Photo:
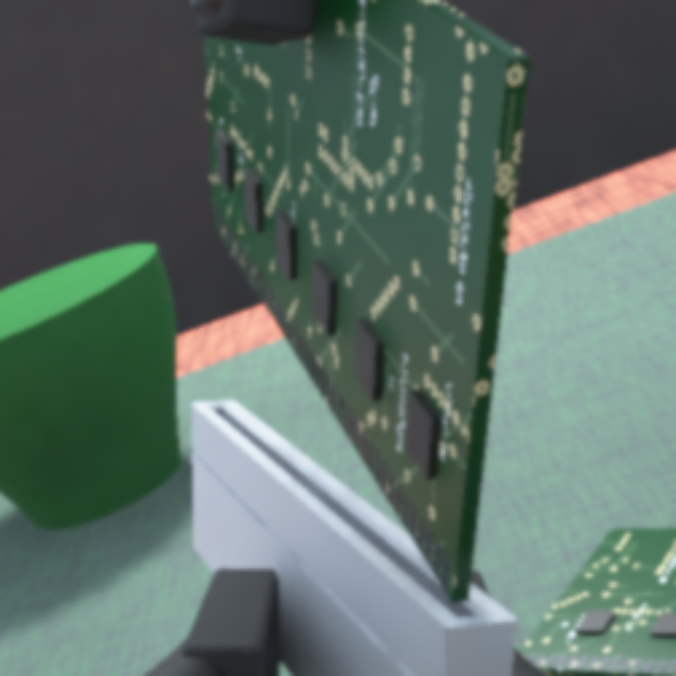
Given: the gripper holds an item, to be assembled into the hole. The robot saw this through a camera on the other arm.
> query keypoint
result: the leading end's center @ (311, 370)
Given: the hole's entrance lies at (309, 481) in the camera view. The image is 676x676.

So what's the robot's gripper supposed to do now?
Tilt the item's back end 18° away from the viewer, pivoting on its leading end. Then slide it straight in.
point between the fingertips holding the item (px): (311, 44)
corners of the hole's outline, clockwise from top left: (212, 407), (226, 407), (473, 605), (452, 608)
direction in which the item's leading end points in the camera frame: [-0.02, 0.77, 0.63]
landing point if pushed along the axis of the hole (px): (309, 481)
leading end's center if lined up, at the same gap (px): (311, 370)
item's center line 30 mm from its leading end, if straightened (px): (317, 89)
